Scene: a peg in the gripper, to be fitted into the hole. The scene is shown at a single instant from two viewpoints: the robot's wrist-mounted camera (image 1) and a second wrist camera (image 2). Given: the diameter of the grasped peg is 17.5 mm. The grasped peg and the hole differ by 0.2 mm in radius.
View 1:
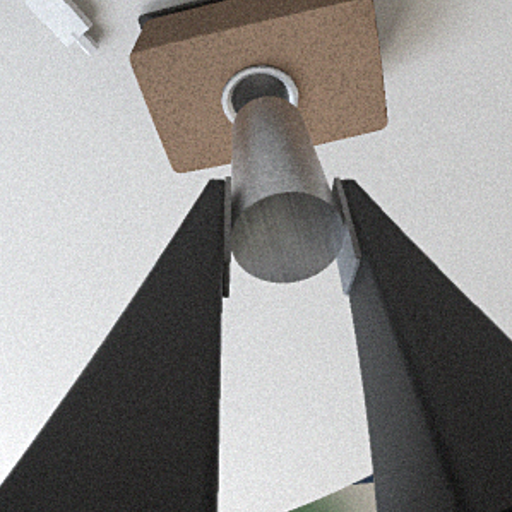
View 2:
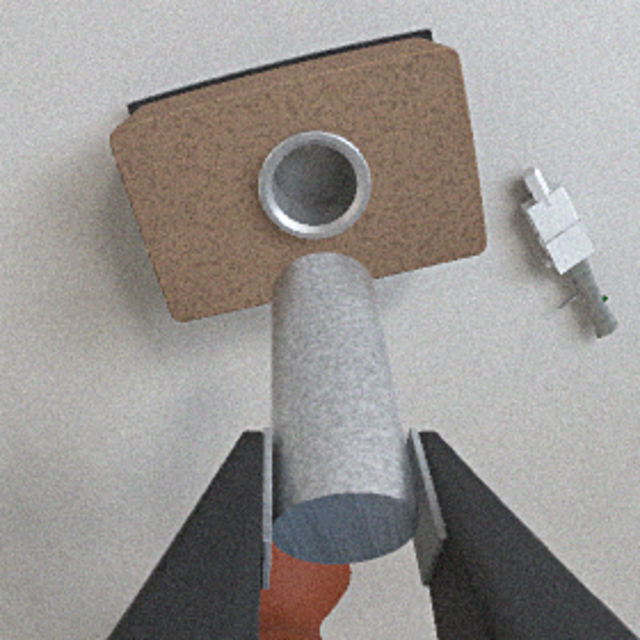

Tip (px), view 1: (268, 131)
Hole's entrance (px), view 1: (260, 101)
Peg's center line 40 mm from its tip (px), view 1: (285, 225)
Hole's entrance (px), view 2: (315, 187)
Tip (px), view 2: (323, 295)
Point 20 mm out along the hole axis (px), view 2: (321, 222)
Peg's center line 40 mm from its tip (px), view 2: (343, 501)
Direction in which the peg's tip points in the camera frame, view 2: [0.00, -0.60, 0.80]
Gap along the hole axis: 30.1 mm
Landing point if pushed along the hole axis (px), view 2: (313, 229)
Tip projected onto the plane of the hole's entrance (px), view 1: (261, 74)

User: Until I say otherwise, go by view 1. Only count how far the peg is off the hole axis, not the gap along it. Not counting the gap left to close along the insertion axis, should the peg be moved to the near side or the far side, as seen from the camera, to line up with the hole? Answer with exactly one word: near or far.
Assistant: far

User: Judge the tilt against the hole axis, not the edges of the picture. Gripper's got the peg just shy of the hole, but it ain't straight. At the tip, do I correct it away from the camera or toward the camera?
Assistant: Toward

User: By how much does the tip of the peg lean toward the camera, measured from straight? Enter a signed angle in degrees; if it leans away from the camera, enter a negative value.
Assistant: -11.2°

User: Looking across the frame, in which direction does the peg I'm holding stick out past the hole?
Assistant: To the right.

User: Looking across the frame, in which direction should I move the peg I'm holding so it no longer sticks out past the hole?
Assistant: To the left.

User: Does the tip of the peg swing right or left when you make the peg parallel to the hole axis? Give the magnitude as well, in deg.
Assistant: Right, 1.2°

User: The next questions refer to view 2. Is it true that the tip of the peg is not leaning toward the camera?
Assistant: No

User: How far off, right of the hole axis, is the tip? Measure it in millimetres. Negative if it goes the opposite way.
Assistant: -1.9

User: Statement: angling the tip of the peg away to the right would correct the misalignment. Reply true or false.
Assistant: false

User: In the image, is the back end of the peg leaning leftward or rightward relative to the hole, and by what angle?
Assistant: Leftward, 1.9°
